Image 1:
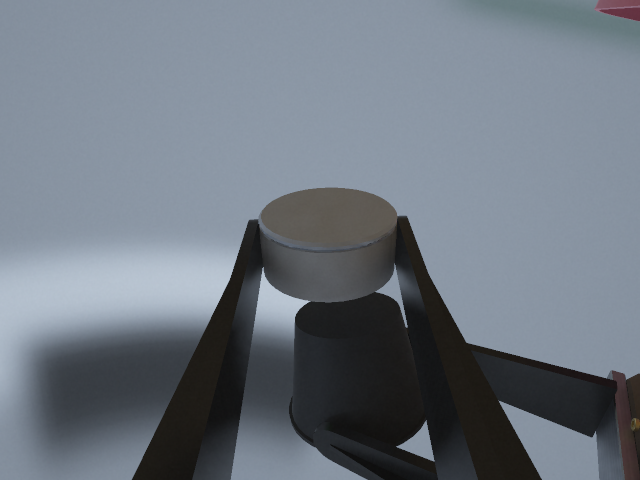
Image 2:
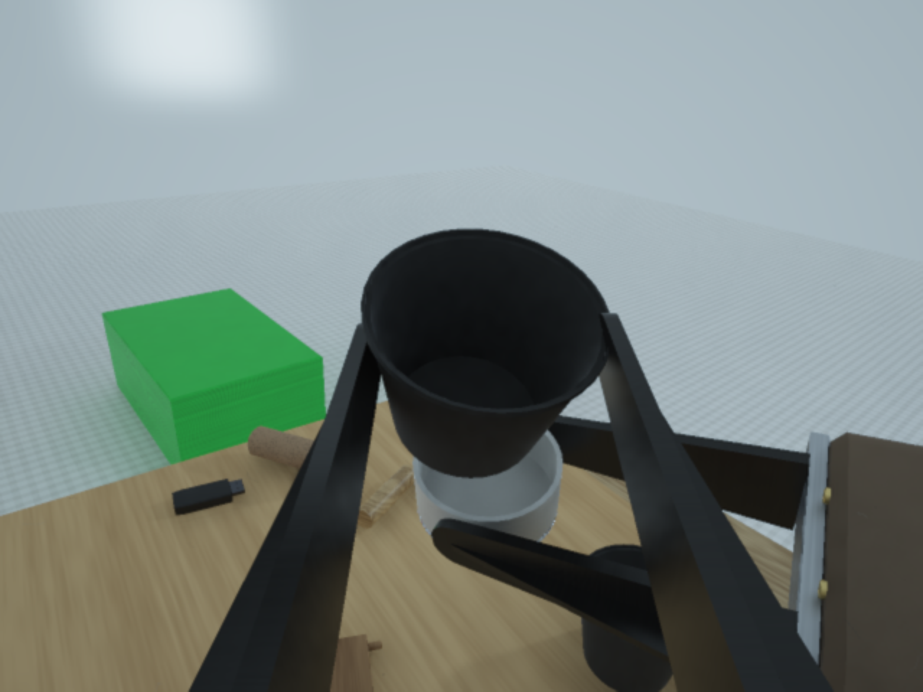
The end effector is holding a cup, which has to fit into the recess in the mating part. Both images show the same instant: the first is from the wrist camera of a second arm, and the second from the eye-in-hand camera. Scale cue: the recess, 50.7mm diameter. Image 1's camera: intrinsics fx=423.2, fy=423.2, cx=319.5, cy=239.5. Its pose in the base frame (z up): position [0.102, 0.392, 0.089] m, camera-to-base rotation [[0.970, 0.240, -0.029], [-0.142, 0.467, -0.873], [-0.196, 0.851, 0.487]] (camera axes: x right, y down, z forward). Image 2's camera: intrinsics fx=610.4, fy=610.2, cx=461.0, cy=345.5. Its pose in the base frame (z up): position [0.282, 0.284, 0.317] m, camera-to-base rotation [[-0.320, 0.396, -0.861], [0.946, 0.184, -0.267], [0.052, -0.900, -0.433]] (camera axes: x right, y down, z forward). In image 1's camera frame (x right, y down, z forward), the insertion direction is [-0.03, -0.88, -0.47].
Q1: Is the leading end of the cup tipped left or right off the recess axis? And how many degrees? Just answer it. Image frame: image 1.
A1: Left, 6 deg
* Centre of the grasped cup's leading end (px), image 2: (466, 412)
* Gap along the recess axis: 28.7 mm
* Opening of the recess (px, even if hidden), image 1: (328, 263)
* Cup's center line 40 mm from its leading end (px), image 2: (483, 330)
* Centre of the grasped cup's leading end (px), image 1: (346, 311)
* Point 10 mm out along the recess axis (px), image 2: (487, 439)
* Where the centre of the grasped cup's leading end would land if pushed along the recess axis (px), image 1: (346, 258)
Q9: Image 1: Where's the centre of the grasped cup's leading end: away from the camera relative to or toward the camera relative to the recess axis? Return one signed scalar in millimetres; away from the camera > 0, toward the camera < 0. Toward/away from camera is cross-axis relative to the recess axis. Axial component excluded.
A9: 4.4
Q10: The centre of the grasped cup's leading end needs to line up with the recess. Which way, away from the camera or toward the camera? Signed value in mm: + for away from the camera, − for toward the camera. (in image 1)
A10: -4.4
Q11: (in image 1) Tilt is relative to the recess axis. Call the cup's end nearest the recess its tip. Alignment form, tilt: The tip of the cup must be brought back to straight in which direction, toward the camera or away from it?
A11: The tip must be brought back 12° toward the camera.
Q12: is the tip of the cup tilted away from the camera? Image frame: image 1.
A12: yes
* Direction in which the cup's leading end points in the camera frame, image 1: [-0.13, -0.95, -0.27]
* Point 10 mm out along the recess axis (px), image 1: (329, 283)
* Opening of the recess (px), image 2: (487, 458)
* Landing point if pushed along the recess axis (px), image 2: (467, 469)
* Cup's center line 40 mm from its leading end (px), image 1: (356, 386)
